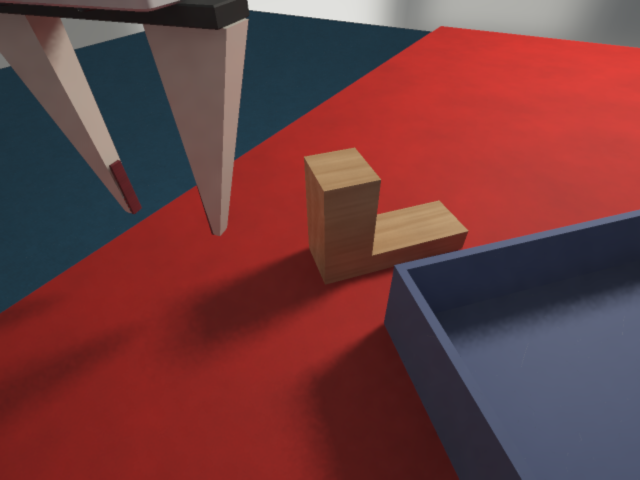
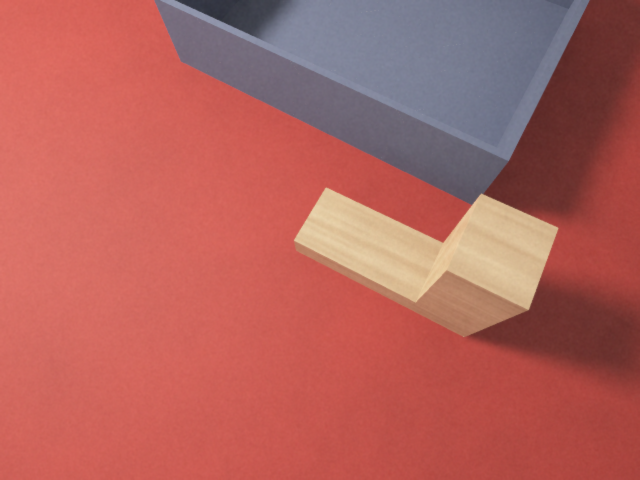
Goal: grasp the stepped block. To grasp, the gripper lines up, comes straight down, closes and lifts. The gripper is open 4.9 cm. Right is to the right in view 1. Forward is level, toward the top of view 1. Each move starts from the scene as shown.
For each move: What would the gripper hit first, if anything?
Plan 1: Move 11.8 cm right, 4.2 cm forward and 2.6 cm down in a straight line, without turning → The stepped block
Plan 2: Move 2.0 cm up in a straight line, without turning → Nothing
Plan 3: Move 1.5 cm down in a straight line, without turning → Nothing
